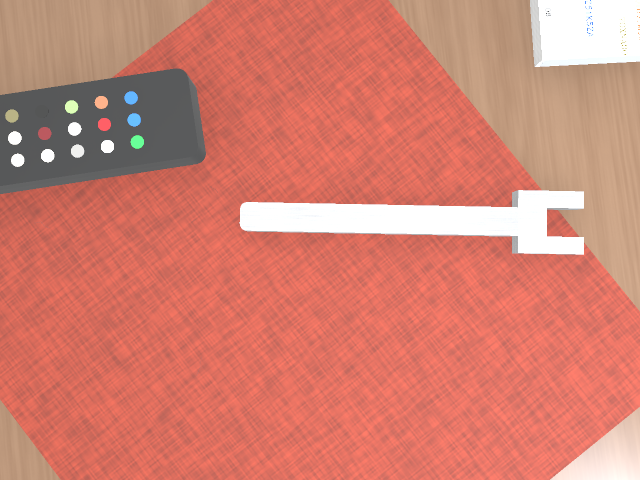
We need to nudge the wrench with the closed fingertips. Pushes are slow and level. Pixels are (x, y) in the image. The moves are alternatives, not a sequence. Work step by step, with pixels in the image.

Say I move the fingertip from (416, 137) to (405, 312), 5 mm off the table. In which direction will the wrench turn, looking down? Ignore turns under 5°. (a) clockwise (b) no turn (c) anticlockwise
Center of mass: (426, 220)
Looking along the push, its line passes 8 mm right of the center of mass.
Pushing on the right turns it counterclockwise.
Answer: c

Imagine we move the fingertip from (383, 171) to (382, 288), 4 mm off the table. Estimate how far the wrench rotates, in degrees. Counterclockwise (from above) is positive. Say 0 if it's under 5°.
Center of mass: (426, 220)
Looking along the push, its line passes 24 mm right of the center of mass.
Pushing on the right turns it counterclockwise.
Answer: 33

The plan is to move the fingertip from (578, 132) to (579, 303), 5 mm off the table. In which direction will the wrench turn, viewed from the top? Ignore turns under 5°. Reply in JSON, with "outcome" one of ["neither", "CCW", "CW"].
Center of mass: (426, 220)
Looking along the push, its line passes 85 mm left of the center of mass.
Pushing on the left turns it clockwise.
Answer: {"outcome": "CW"}

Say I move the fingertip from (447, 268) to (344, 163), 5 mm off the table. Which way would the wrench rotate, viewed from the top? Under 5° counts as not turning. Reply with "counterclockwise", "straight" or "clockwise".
Center of mass: (426, 220)
Looking along the push, its line passes 10 mm left of the center of mass.
Pushing on the left turns it clockwise.
Answer: clockwise

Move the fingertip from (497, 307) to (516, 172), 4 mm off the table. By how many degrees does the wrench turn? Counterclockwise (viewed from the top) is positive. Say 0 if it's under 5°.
Center of mass: (426, 220)
Looking along the push, its line passes 46 mm right of the center of mass.
Pushing on the right turns it counterclockwise.
Answer: 27

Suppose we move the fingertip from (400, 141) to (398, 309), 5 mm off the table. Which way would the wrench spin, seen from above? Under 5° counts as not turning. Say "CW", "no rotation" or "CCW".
Center of mass: (426, 220)
Looking along the push, its line passes 15 mm right of the center of mass.
Pushing on the right turns it counterclockwise.
Answer: CCW
